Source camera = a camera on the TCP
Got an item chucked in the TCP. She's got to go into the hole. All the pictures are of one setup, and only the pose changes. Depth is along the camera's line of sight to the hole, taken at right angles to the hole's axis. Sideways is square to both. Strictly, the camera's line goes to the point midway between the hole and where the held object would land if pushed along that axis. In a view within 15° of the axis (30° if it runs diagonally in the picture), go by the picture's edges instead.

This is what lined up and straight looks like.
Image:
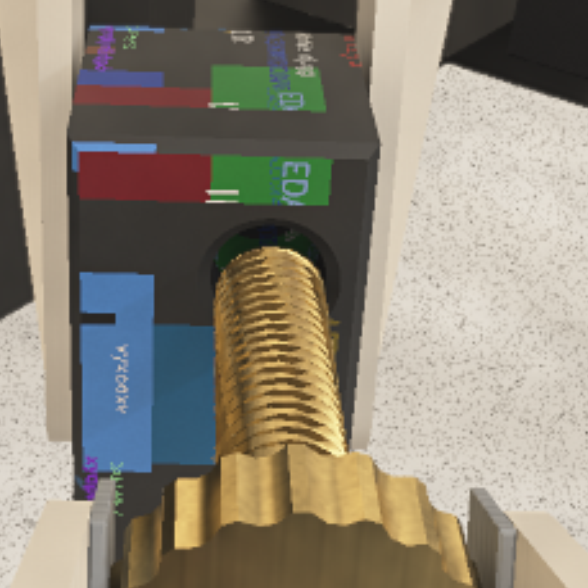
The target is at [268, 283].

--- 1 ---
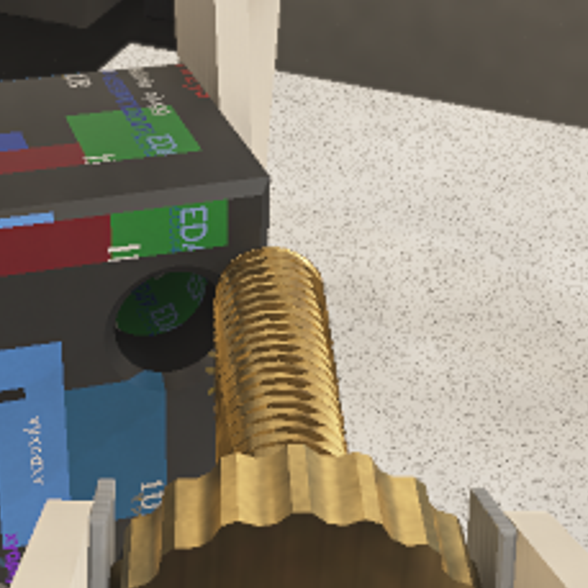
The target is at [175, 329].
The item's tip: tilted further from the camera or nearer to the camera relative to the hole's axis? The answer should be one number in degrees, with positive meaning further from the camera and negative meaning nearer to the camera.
8
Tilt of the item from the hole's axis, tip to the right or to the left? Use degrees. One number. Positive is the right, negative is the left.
14
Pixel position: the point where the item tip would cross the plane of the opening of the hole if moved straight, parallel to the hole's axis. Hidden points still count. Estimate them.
[264, 285]

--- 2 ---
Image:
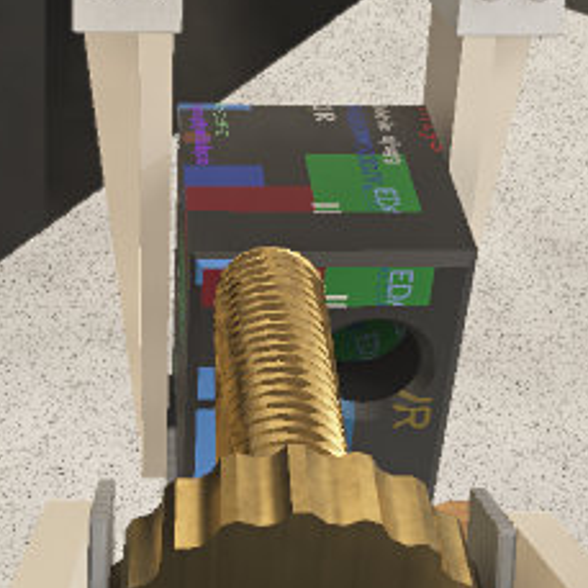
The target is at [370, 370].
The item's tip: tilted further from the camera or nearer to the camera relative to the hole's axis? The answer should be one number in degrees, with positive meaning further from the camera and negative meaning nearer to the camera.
7
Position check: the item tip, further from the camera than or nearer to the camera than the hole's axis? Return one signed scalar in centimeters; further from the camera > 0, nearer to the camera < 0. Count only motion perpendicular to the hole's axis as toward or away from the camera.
-2.54
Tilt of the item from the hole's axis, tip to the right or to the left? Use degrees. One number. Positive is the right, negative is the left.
2
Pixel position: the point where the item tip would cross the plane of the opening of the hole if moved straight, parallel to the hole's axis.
[264, 257]

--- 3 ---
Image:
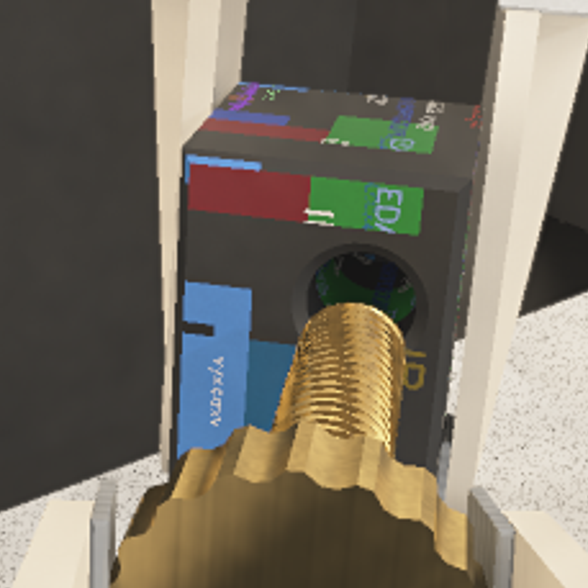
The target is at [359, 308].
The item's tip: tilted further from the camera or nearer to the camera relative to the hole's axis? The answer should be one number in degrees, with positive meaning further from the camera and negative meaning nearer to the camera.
1
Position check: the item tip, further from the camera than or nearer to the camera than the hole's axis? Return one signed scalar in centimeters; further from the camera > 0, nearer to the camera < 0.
0.24
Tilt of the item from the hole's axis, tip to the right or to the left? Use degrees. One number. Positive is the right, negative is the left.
-2
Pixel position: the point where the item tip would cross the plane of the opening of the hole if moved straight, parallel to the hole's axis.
[359, 323]

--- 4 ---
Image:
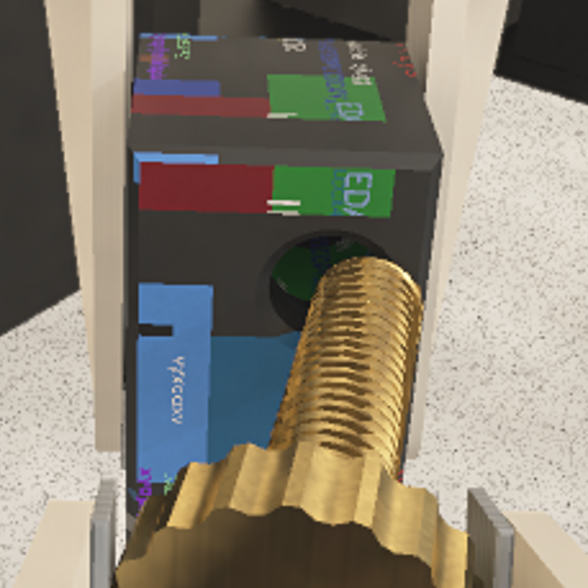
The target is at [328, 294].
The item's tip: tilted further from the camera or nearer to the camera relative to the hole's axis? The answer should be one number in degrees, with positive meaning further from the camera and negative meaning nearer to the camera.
3
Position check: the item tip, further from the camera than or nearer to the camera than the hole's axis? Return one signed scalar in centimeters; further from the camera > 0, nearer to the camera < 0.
0.15
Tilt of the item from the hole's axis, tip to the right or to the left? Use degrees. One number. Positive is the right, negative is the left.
11
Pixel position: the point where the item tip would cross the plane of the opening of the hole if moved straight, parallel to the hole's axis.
[367, 297]

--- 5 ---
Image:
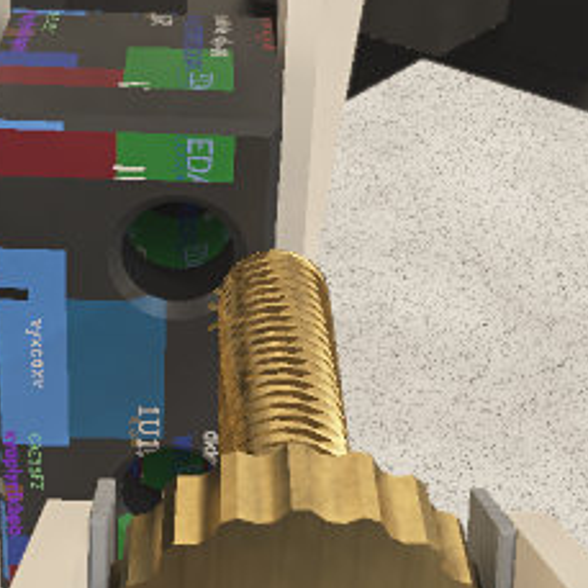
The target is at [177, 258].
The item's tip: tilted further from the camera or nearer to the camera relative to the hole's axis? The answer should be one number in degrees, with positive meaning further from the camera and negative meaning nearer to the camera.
0
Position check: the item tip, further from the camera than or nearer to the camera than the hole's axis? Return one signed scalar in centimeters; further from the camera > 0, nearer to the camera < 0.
0.17
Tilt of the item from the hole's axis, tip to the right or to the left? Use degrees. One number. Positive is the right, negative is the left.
1
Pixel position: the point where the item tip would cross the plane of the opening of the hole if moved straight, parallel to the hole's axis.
[271, 266]

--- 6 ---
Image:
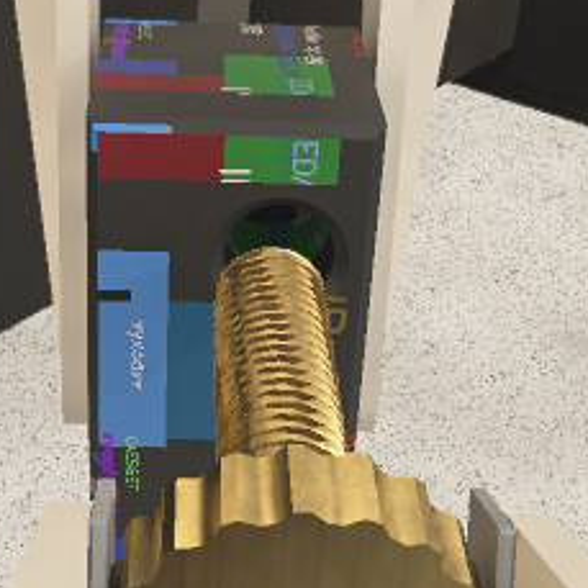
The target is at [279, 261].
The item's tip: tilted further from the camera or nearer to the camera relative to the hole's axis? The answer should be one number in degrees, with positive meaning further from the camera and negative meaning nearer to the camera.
-1
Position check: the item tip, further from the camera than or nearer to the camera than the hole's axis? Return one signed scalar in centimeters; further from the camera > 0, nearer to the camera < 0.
-0.09
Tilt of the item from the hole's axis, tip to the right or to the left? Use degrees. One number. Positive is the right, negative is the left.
0
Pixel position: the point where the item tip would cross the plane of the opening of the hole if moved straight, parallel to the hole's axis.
[266, 256]

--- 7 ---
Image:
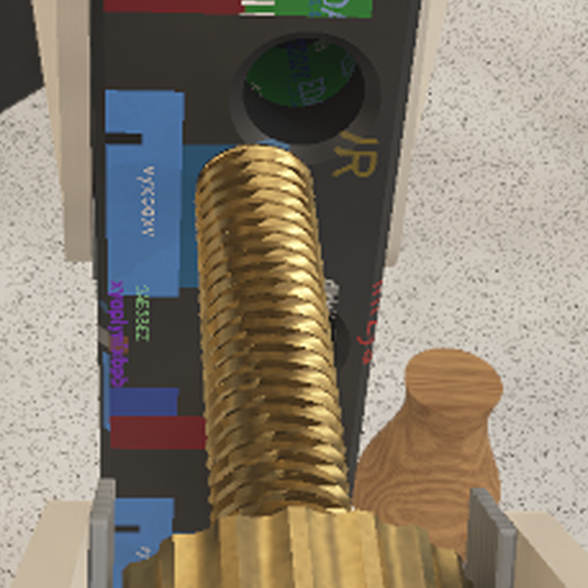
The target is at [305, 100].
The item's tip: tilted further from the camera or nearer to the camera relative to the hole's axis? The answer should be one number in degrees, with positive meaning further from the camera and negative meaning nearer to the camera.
-10
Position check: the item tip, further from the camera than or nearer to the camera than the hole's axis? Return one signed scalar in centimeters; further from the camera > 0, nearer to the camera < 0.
0.60
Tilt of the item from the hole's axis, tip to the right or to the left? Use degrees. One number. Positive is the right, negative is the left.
0
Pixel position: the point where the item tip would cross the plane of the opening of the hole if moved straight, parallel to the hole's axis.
[249, 144]
